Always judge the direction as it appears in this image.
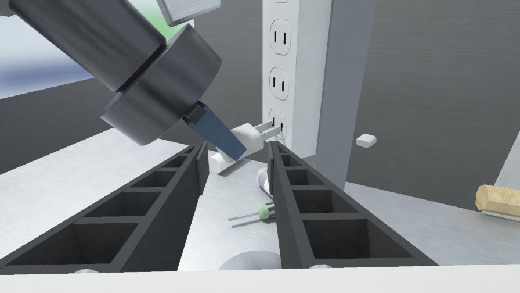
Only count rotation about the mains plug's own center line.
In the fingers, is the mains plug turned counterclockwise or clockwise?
Clockwise

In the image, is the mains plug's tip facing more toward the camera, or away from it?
Away

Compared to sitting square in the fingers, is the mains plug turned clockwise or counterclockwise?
Clockwise
